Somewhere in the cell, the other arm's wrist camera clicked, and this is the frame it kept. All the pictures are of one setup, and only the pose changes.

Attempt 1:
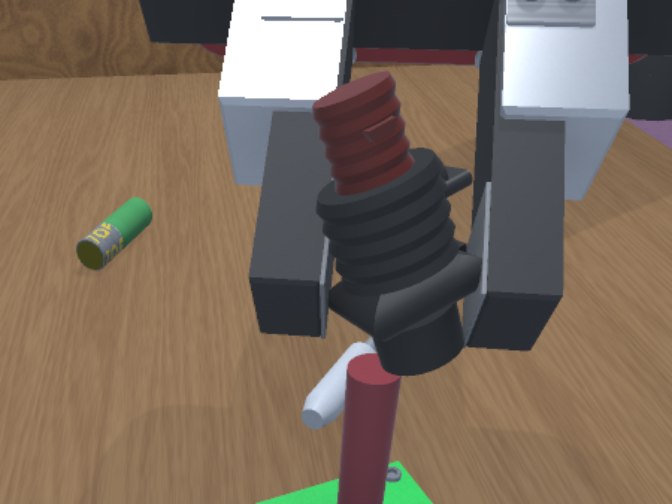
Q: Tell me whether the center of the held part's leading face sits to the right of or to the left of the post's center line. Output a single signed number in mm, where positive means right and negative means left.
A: 9.6
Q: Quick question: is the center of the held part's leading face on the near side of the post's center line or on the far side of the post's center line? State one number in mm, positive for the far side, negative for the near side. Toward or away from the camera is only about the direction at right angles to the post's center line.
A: -0.8
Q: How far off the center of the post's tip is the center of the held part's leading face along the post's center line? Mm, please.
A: 5.9 mm

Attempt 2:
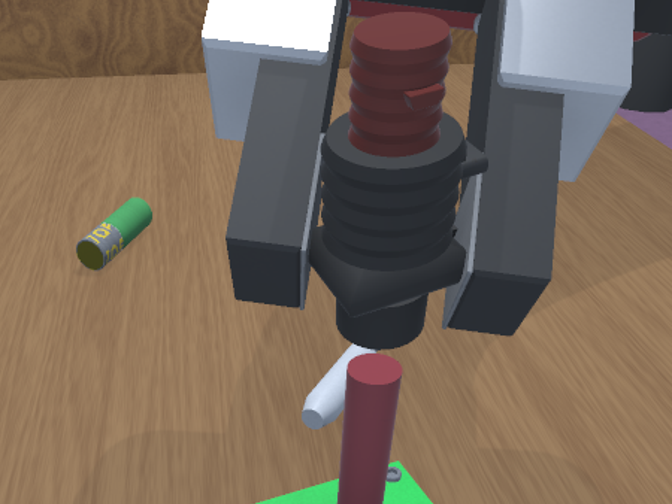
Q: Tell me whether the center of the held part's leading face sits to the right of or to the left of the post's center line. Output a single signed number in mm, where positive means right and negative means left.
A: 0.0
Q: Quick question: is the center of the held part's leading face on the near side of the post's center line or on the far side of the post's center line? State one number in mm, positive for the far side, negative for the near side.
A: -2.5
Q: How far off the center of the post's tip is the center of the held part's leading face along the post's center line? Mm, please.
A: 13.0 mm

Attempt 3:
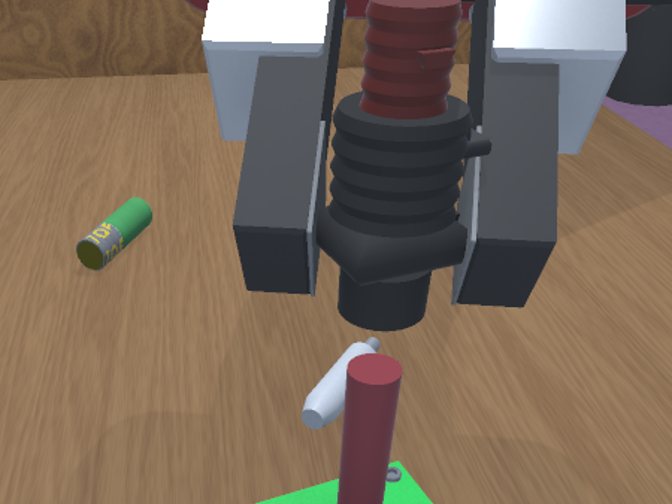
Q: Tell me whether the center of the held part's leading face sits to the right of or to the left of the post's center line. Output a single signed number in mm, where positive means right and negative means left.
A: 0.0
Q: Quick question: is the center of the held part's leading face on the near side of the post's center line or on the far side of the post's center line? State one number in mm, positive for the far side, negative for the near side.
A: 0.1
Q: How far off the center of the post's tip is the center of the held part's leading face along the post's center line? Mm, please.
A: 14.3 mm

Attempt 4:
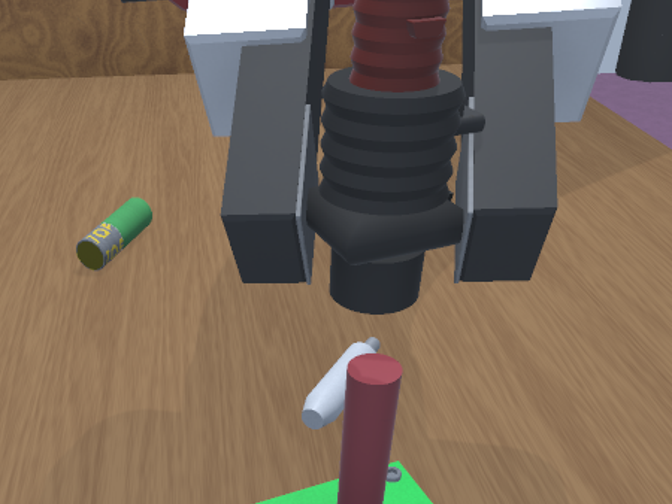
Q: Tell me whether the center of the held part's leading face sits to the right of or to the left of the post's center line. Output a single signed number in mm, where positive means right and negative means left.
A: -1.8
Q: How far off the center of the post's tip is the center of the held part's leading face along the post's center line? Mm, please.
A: 17.9 mm

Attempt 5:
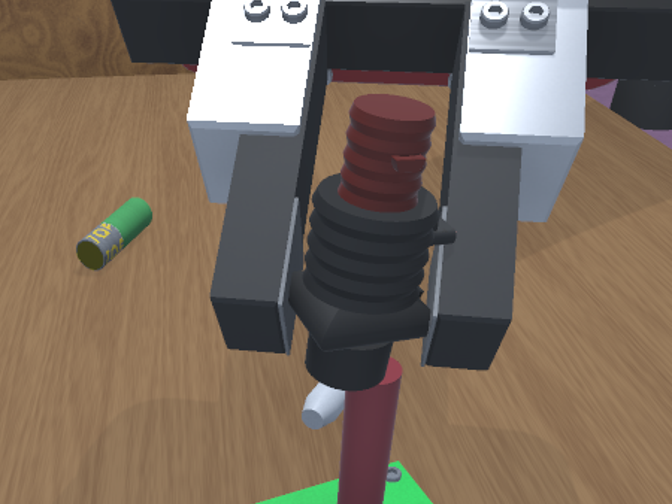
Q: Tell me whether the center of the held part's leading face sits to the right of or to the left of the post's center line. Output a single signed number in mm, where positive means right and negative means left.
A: -6.5
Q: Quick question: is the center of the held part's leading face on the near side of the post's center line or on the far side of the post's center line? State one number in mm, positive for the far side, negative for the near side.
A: -1.7
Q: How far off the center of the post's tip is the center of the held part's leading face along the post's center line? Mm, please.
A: 1.0 mm

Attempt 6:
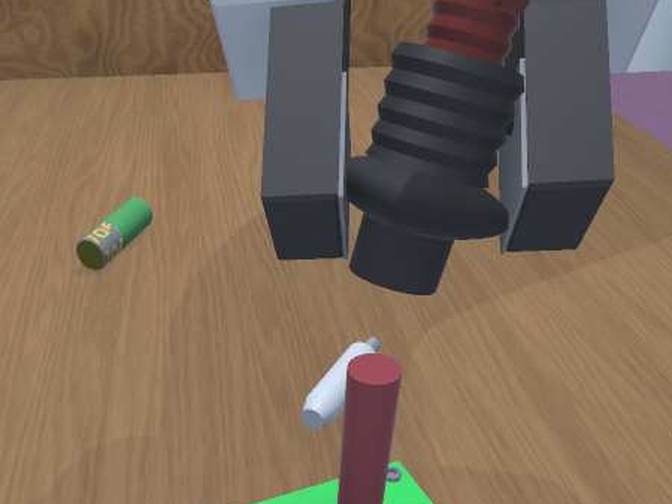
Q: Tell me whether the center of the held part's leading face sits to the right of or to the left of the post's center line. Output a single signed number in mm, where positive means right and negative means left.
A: 1.5
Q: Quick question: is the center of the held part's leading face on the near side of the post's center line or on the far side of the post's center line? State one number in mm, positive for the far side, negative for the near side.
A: -0.2
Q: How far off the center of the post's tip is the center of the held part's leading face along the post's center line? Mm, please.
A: 21.0 mm

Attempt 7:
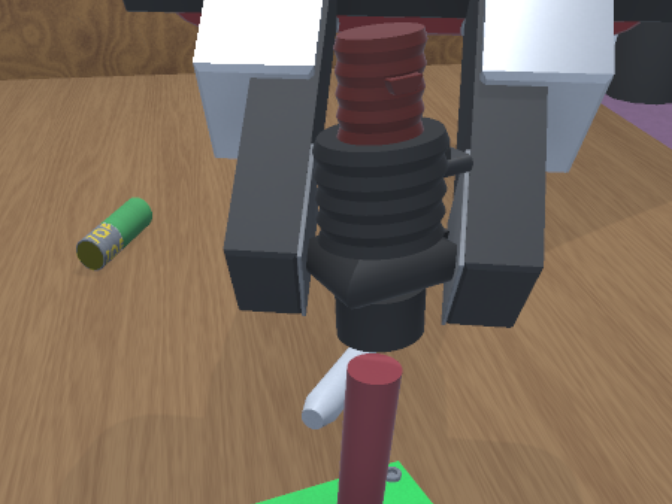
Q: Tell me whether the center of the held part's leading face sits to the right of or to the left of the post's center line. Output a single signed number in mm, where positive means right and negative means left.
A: 0.2
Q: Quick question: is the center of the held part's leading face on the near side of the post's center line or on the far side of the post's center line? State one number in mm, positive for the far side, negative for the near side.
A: -2.4
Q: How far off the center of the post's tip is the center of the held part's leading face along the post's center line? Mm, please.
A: 10.8 mm
